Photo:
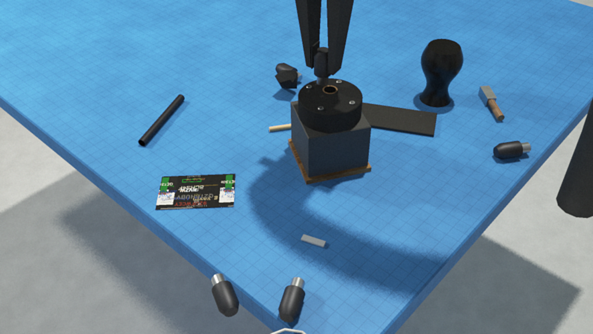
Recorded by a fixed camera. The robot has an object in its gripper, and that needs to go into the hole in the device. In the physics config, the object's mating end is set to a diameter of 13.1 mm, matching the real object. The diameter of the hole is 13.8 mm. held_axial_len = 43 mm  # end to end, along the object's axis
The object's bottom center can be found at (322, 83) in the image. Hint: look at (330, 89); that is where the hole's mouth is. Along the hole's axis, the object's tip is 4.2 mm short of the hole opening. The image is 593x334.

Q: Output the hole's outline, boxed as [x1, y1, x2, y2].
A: [323, 86, 336, 93]

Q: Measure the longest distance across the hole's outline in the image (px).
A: 12

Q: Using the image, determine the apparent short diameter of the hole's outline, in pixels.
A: 7

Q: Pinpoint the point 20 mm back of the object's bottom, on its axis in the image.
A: (322, 68)

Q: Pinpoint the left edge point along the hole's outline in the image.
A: (323, 89)

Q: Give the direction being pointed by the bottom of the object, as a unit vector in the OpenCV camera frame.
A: [0.01, 0.75, 0.66]

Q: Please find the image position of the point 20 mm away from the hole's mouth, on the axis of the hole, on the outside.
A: (330, 74)

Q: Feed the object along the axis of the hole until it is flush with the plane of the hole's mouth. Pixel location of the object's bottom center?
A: (322, 87)

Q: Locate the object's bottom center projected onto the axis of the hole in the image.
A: (330, 86)

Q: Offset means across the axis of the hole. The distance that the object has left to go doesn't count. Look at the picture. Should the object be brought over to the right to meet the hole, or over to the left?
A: right

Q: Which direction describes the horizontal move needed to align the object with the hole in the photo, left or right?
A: Right

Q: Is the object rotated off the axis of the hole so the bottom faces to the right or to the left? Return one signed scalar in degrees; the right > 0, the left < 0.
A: 0

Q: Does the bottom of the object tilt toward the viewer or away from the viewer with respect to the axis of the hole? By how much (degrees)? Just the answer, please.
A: 0°
